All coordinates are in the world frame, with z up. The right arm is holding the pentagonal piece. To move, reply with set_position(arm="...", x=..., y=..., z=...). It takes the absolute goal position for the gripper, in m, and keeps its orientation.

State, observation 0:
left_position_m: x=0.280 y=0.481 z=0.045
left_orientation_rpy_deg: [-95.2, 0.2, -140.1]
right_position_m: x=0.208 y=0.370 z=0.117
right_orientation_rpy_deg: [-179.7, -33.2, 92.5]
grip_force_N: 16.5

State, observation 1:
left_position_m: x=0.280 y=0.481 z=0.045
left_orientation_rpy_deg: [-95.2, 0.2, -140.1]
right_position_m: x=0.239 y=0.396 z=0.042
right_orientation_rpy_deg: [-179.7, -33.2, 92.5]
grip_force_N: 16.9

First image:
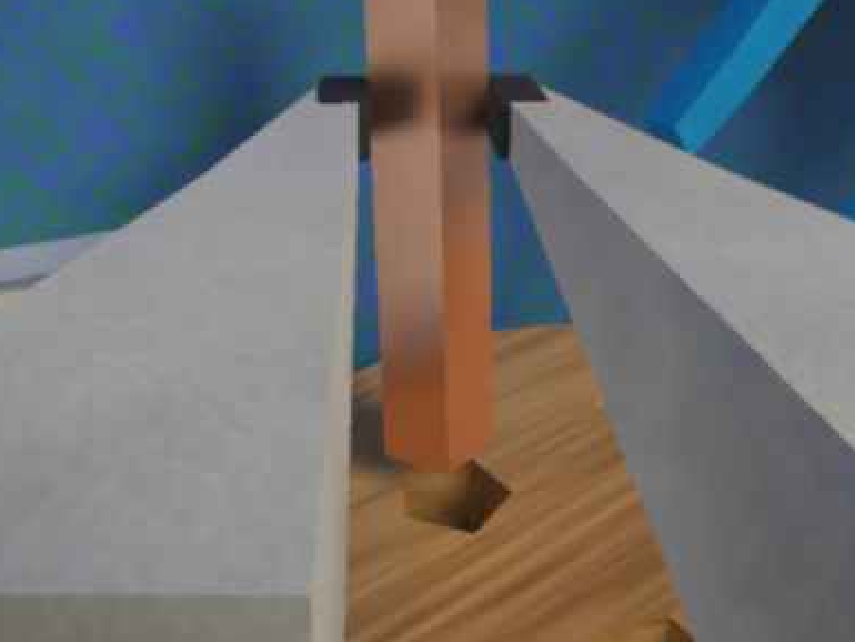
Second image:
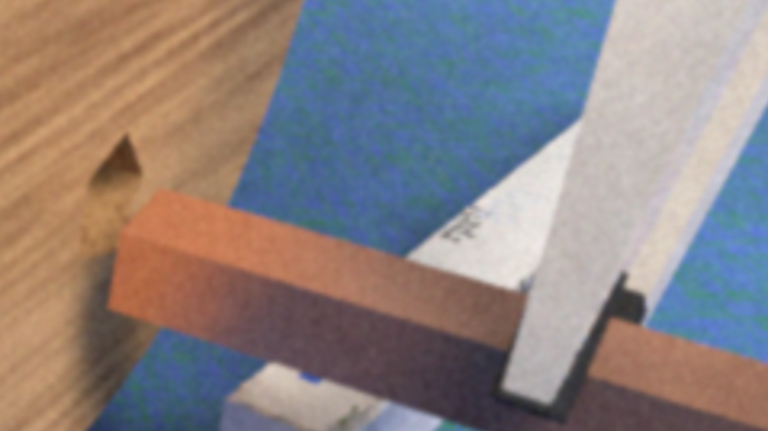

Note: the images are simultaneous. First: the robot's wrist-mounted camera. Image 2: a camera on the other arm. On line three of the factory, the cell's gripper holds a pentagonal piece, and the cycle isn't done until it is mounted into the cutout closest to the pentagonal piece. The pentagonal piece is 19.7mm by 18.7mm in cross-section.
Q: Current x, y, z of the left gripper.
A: x=0.280 y=0.481 z=0.045
